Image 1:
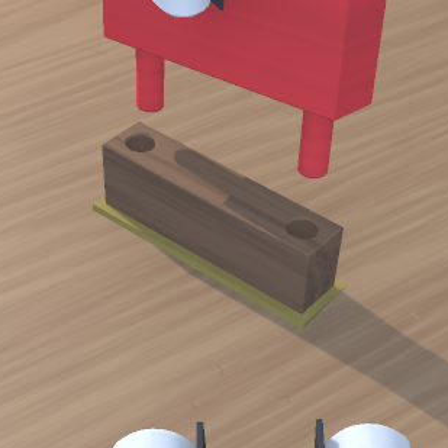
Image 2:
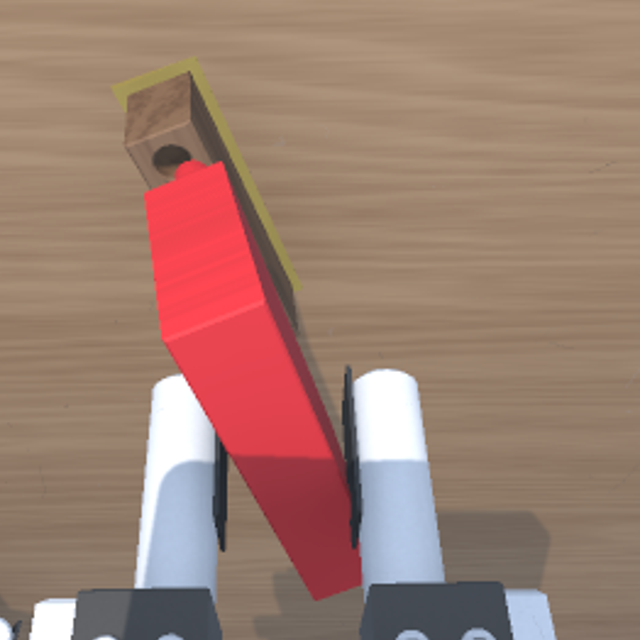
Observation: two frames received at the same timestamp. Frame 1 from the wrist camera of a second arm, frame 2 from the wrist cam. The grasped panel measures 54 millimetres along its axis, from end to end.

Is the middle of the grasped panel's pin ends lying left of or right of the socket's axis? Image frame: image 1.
right
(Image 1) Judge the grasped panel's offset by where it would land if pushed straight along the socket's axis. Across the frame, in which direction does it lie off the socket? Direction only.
right
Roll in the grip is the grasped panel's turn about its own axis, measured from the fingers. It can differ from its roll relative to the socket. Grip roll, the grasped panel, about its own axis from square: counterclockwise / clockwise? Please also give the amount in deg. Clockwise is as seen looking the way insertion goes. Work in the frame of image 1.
counterclockwise, 17°
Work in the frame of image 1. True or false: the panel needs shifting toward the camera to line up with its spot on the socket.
True
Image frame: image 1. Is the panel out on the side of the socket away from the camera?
Yes
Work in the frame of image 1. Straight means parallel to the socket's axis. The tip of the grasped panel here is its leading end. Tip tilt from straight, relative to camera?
11° toward the camera.
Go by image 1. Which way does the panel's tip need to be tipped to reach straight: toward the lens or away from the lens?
Away from the lens, by 11°.
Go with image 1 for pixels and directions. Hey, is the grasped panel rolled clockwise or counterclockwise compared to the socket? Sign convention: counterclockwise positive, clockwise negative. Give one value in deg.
-2
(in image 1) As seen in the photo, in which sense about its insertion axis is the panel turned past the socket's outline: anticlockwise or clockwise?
clockwise
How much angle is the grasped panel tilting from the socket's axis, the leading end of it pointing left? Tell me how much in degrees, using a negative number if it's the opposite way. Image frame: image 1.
0
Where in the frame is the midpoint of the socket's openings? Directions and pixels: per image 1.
[219, 183]
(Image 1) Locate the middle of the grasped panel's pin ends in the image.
[227, 138]
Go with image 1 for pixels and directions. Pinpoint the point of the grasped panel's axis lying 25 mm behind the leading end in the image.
[233, 24]
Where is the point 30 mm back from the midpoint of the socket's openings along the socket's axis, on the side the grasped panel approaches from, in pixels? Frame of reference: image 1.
[224, 63]
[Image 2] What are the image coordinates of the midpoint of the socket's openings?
[223, 254]
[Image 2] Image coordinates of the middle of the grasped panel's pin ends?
[239, 279]
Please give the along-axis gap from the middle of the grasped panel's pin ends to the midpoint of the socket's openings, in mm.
10 mm
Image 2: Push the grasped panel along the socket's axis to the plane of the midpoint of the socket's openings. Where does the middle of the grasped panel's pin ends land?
[236, 246]
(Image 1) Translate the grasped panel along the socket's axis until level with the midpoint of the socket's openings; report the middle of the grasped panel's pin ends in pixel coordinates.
[225, 175]
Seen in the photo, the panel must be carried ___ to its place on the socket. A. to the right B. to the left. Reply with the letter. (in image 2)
B
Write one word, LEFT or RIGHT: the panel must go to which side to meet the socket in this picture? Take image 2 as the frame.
LEFT
